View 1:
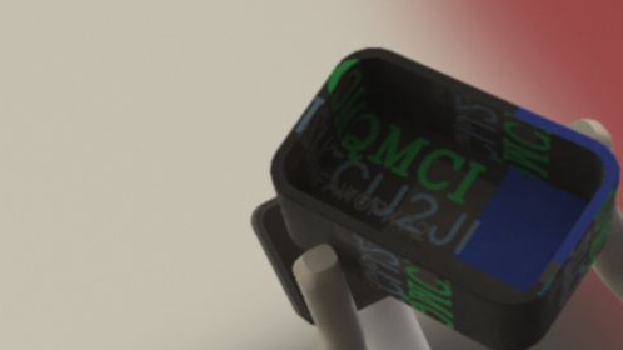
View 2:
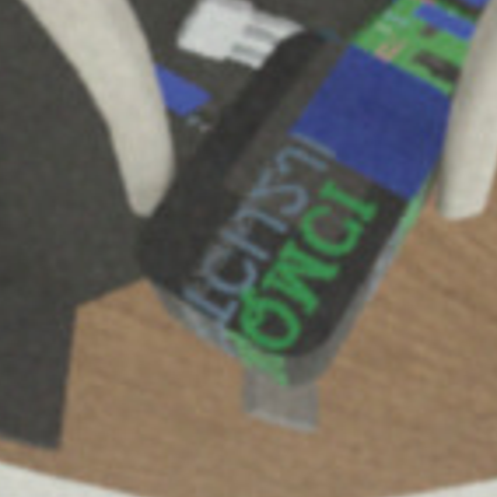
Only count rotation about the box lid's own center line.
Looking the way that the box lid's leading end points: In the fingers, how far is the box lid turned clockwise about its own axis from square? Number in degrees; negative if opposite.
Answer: 31.1

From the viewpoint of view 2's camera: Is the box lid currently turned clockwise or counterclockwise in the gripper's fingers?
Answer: Clockwise
